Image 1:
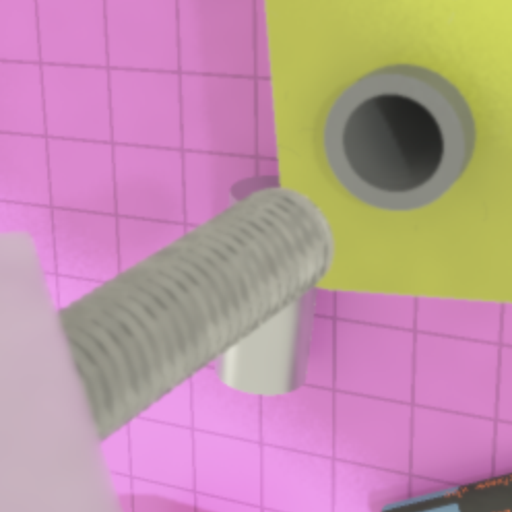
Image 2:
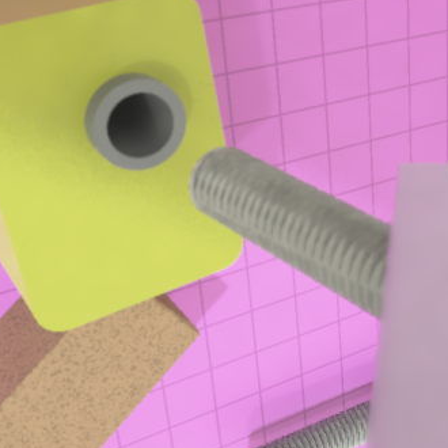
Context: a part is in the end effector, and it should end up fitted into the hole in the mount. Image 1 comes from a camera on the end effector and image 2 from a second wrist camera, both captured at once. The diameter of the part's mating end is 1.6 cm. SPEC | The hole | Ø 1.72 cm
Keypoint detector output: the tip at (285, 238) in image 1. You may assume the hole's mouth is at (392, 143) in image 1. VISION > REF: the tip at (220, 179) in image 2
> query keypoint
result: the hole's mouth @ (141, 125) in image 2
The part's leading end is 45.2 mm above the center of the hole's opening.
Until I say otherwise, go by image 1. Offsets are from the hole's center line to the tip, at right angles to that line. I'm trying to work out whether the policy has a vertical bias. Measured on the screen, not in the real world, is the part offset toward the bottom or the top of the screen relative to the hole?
Bottom
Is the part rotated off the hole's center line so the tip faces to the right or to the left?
right
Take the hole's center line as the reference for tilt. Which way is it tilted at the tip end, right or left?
right
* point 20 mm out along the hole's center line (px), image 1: (352, 180)
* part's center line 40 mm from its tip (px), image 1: (128, 343)
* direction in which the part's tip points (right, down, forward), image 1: [0.62, -0.34, 0.70]
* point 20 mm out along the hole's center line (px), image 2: (171, 149)
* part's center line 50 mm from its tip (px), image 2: (367, 261)
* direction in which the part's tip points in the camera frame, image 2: [-0.68, -0.30, 0.67]
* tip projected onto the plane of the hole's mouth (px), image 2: (144, 122)
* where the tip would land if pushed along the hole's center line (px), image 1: (386, 146)
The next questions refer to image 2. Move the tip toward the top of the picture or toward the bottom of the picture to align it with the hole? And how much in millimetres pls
down, 0.6 mm
